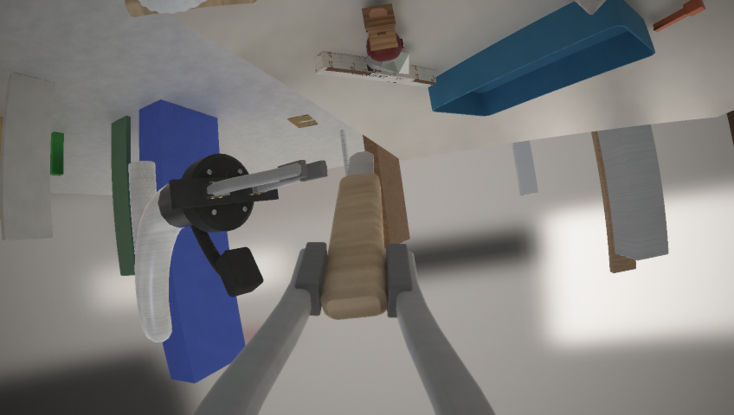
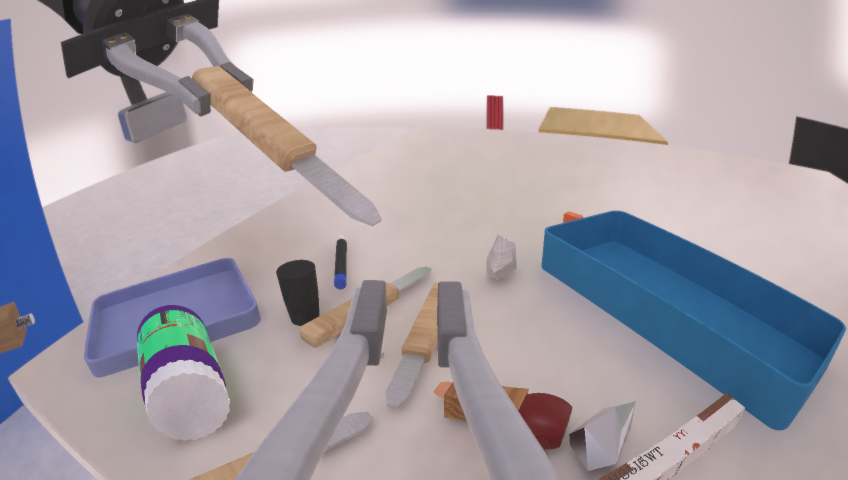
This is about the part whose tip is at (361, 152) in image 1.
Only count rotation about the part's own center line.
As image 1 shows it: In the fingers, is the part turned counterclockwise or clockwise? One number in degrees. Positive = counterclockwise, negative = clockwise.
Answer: 10
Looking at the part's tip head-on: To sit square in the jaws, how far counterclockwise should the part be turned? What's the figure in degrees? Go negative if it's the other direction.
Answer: 10
